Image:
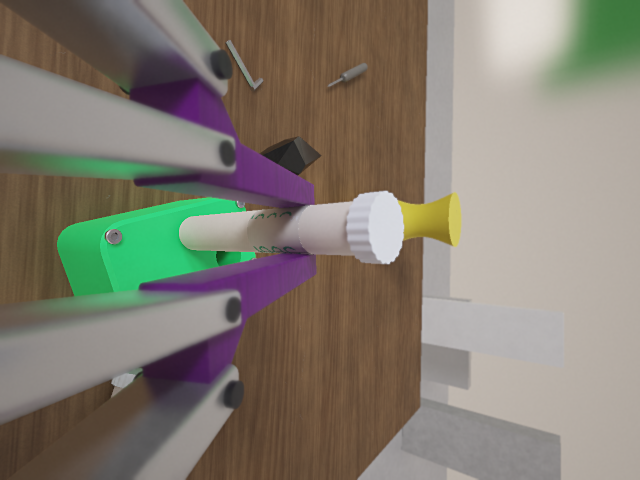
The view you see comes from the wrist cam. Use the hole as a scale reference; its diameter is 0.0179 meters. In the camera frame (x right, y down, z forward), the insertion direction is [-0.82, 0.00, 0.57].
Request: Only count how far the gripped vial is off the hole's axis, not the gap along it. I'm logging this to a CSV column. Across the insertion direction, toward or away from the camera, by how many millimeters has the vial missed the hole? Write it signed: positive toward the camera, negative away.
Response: 24.2

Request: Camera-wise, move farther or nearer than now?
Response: Farther

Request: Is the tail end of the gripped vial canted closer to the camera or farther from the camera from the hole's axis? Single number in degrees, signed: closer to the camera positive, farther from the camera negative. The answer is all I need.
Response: 5

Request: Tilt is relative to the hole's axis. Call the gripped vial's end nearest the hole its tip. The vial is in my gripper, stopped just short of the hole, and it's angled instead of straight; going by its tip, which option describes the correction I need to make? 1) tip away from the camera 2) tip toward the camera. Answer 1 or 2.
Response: 2

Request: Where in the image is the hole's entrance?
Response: (229, 255)

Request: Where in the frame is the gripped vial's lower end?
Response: (194, 233)

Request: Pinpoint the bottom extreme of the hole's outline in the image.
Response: (228, 271)

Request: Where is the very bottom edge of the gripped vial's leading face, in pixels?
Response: (193, 248)

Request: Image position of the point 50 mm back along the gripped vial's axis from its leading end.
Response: (258, 231)

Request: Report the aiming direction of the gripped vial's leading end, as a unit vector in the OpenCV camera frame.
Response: [-0.77, 0.00, 0.64]

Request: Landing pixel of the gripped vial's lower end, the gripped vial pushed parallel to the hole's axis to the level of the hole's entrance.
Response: (191, 233)
